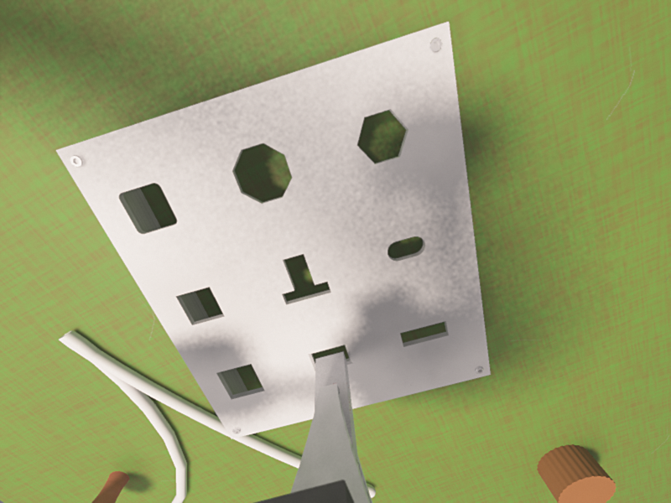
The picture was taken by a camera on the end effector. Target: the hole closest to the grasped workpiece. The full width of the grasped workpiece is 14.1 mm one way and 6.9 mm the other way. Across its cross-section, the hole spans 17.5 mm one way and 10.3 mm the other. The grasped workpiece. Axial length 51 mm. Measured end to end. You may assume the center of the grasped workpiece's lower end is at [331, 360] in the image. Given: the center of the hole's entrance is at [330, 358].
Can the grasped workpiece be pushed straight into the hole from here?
Yes. It's lined up and straight, so push it straight in.

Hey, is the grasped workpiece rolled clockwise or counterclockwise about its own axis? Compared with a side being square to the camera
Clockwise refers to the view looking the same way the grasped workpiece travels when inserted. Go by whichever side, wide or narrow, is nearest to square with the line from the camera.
Counterclockwise

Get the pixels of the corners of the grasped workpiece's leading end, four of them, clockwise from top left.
[315, 358], [343, 351], [346, 362], [319, 369]

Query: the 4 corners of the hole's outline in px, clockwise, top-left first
[310, 355], [345, 346], [350, 362], [317, 370]

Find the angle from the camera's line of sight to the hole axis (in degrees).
41

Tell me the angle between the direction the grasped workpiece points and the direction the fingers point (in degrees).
1

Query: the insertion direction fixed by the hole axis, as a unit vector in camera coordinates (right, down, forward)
[-0.04, -0.36, 0.93]

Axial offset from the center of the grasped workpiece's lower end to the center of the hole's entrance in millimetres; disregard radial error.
0.2 mm

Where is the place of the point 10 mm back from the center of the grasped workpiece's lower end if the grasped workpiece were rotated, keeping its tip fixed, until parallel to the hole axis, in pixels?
[331, 375]

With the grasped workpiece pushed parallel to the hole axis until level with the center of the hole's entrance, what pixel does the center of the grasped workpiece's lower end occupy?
[331, 360]
